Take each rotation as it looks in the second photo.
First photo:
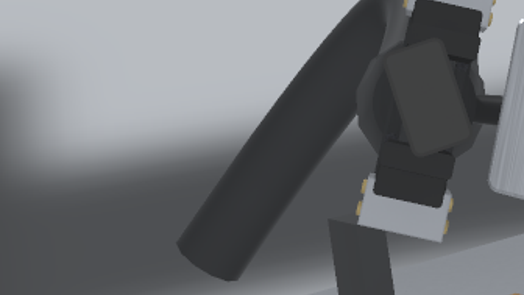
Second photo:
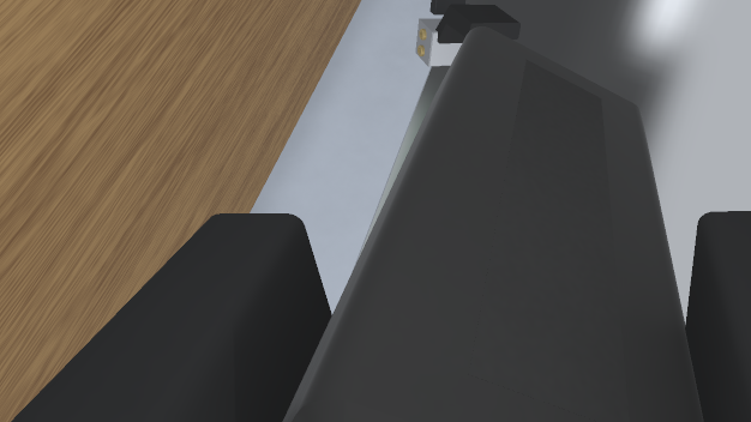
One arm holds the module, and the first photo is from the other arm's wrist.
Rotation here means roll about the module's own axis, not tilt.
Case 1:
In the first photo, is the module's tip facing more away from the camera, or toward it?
Toward

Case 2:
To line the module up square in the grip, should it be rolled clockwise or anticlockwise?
Anticlockwise

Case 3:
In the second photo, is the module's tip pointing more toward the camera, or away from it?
Away
